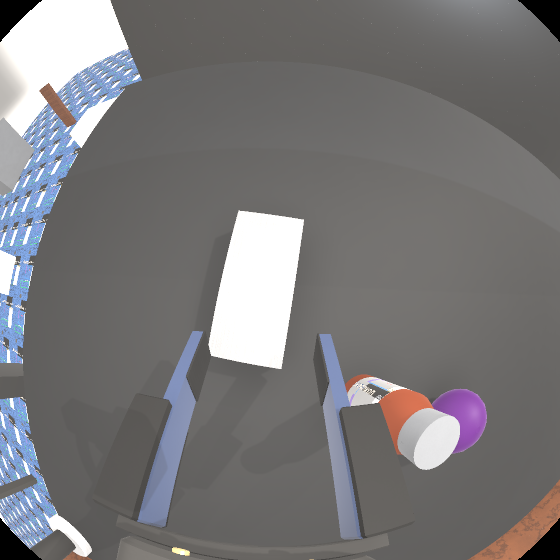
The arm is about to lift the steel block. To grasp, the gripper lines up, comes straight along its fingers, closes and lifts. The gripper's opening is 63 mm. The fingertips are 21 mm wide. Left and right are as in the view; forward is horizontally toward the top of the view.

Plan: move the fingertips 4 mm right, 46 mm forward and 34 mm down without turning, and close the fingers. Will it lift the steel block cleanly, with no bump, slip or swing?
No.

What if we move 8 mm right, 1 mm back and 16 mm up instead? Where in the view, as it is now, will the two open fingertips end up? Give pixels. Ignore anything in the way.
(214, 347) and (335, 348)

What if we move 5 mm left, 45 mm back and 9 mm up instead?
(197, 418) and (307, 424)
